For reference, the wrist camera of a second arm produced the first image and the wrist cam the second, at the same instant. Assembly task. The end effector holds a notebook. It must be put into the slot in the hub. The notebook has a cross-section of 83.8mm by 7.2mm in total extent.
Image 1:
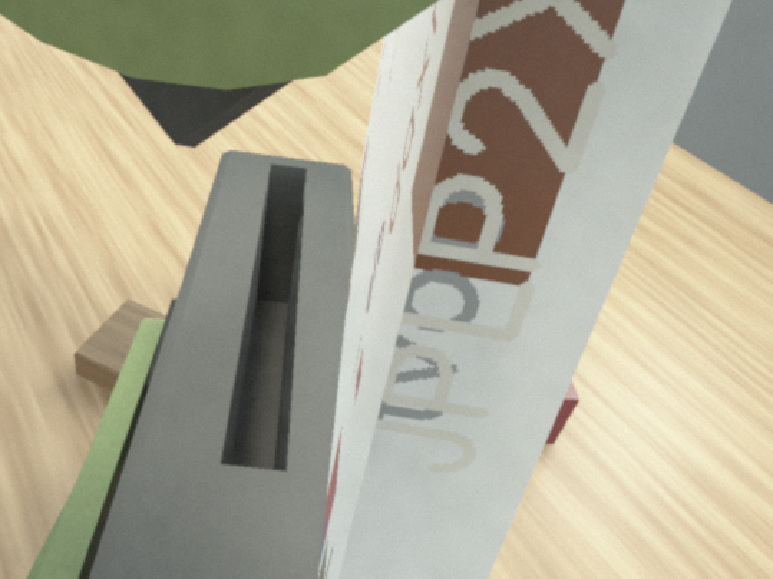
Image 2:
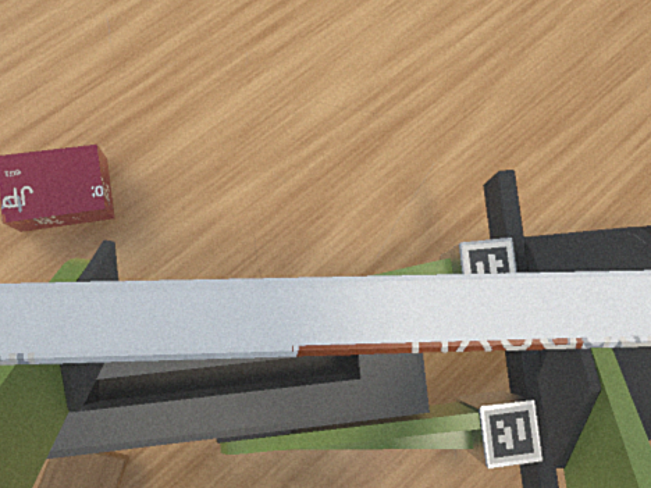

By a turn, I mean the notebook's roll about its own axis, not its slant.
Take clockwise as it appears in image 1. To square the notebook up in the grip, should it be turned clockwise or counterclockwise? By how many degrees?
clockwise, 9 degrees
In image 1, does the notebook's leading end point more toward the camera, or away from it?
away
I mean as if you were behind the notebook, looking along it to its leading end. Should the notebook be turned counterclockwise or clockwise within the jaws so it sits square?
clockwise
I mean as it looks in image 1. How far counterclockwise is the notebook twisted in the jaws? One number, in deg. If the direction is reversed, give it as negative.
9
